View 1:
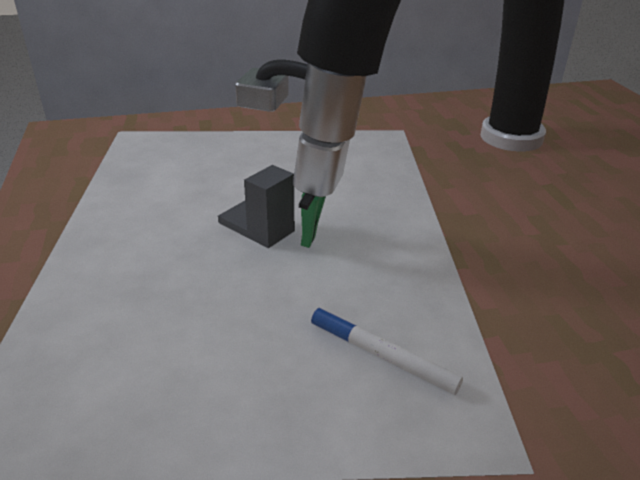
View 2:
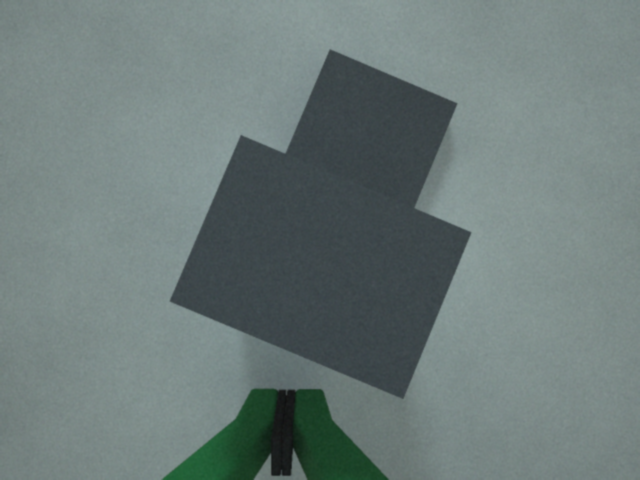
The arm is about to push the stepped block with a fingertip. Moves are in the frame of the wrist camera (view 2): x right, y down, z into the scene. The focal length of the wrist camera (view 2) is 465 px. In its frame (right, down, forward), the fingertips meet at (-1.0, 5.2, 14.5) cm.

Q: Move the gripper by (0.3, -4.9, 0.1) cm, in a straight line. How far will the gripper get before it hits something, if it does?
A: About 2.2 cm
